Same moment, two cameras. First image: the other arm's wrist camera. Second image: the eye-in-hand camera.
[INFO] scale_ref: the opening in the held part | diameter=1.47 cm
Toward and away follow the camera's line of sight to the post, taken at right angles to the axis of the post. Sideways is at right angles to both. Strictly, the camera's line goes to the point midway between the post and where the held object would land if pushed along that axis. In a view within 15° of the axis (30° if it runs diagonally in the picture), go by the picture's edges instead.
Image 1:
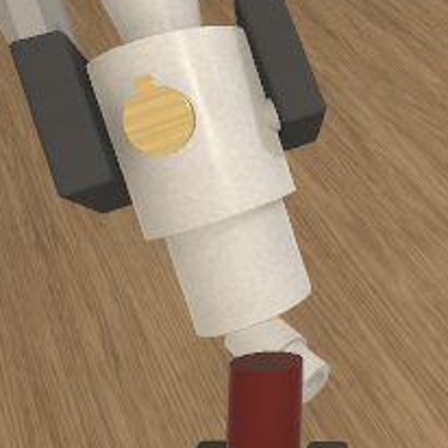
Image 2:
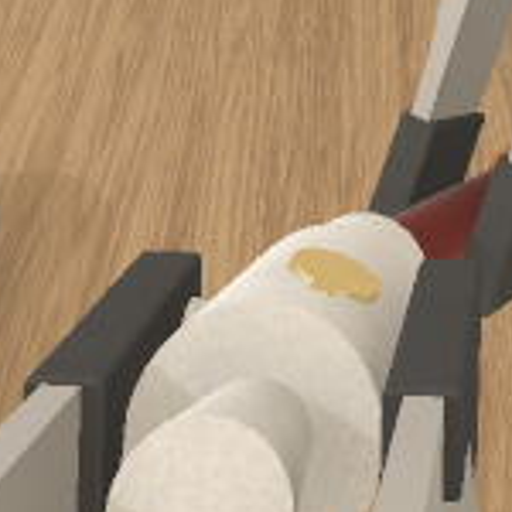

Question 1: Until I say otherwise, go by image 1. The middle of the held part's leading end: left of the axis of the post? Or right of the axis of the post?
Left
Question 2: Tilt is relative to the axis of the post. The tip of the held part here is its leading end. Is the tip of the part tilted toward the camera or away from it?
away
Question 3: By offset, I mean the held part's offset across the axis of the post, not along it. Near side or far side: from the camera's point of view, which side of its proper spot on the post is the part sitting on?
Near side
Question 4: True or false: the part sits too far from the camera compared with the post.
False
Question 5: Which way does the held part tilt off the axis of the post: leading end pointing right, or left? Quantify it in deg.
19 degrees right
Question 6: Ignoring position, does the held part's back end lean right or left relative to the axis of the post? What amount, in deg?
19 degrees left
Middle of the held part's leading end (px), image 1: (256, 310)
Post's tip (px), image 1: (266, 361)
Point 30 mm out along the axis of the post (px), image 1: (271, 210)
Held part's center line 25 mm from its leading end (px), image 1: (216, 191)
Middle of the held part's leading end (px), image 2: (361, 285)
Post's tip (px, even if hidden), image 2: (380, 269)
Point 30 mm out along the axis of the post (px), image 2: (275, 330)
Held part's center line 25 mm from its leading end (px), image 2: (321, 342)
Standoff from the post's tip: 10 mm
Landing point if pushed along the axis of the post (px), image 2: (392, 266)
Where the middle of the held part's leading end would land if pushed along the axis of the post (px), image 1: (254, 363)
